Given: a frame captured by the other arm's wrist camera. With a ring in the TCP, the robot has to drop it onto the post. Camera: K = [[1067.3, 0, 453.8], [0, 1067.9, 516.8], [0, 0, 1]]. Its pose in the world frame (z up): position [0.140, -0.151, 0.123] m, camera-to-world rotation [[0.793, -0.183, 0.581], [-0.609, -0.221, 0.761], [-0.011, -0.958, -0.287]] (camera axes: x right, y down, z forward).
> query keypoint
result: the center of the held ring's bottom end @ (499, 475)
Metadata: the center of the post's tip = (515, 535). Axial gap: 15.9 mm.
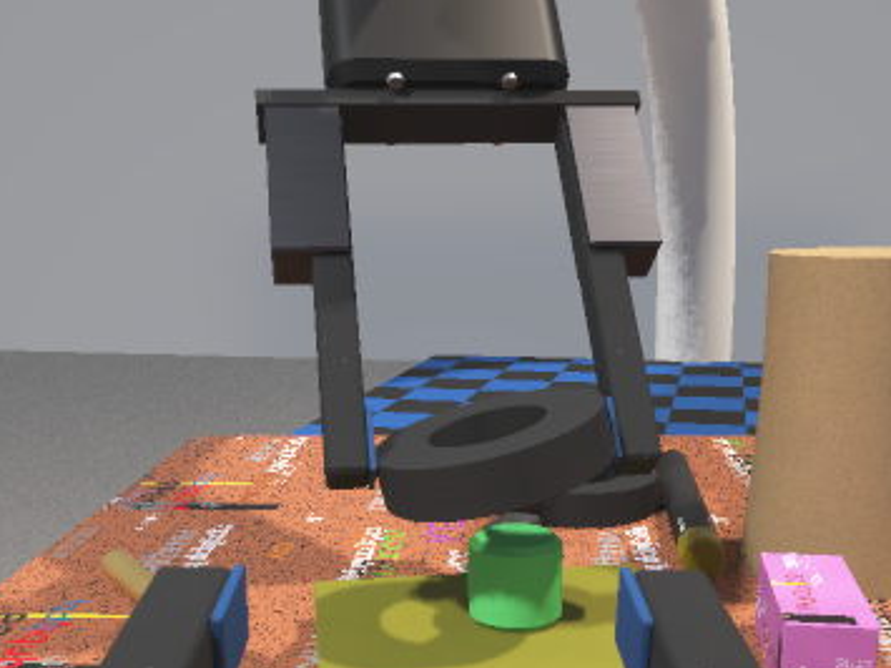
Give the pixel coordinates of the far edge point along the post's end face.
(515, 523)
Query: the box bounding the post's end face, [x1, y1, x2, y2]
[475, 523, 555, 547]
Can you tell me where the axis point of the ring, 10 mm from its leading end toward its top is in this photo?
(490, 440)
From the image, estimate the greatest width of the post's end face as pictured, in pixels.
80 px
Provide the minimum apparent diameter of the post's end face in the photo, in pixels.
24 px
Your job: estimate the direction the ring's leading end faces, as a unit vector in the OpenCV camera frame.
[0.25, 0.92, 0.32]
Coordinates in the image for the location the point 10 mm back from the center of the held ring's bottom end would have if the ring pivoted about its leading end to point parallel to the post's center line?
(499, 439)
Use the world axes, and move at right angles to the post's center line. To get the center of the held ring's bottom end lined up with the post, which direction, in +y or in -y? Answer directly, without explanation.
-y
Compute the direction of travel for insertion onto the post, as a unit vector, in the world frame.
[0.00, 0.00, -1.00]
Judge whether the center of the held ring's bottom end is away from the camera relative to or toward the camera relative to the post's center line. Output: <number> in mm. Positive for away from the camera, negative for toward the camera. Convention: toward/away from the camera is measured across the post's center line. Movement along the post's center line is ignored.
1.7
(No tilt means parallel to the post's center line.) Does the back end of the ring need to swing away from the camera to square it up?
Yes
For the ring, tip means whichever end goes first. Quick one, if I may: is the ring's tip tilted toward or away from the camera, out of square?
Away
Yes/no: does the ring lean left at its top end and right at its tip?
yes
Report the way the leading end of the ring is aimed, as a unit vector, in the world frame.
[0.21, -0.11, -0.97]
